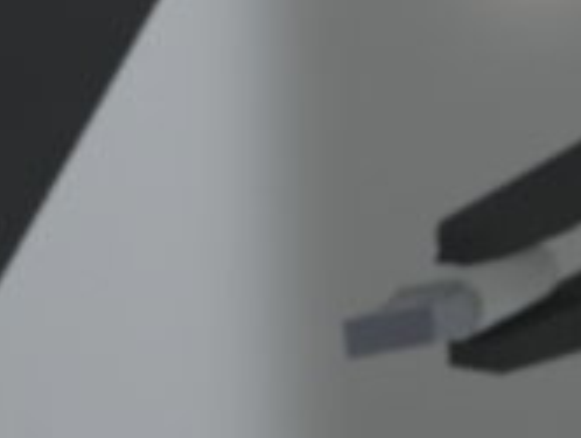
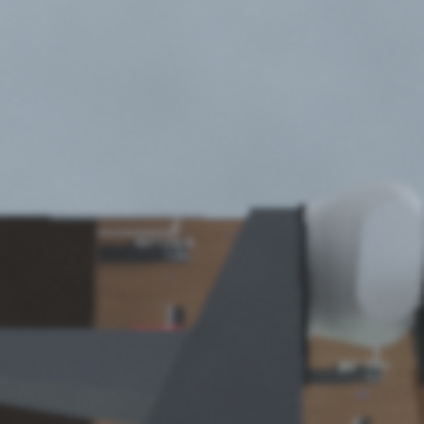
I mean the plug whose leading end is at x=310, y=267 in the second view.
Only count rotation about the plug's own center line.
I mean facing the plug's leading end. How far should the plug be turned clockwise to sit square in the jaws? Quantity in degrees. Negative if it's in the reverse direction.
6.6
